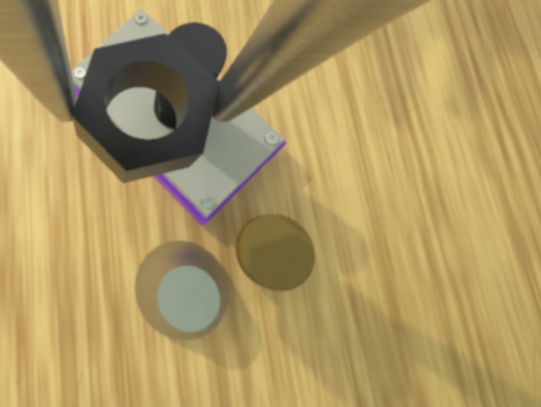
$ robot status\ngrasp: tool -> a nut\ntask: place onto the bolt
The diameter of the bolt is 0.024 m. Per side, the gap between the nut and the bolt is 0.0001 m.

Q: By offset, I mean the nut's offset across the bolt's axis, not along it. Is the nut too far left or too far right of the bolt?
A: left

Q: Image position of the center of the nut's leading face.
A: [140, 120]

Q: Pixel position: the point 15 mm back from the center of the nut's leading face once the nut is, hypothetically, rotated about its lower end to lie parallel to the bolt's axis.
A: [141, 107]

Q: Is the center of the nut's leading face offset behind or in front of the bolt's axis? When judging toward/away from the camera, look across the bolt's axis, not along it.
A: In front

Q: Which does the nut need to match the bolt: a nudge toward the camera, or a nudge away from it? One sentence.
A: It needs a nudge away from the camera.

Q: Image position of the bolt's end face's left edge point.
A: [165, 44]

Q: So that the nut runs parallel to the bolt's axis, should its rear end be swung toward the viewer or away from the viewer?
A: Toward

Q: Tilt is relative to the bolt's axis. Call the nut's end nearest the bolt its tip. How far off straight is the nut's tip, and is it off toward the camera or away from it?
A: 4°, toward the camera

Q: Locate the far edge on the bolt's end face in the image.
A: [200, 23]

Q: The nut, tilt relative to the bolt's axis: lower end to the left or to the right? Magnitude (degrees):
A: 3° left

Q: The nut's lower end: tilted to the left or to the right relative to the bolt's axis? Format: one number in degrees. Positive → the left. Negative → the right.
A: 3

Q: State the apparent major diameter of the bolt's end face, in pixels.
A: 61

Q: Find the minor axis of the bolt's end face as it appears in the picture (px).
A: 55

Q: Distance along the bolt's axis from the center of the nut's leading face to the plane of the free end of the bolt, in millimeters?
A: 5 mm

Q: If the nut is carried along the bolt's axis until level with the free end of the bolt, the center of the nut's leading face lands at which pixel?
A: [140, 124]

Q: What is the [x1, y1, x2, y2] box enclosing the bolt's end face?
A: [164, 23, 225, 78]

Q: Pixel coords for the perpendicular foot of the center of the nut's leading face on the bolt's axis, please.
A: [196, 44]
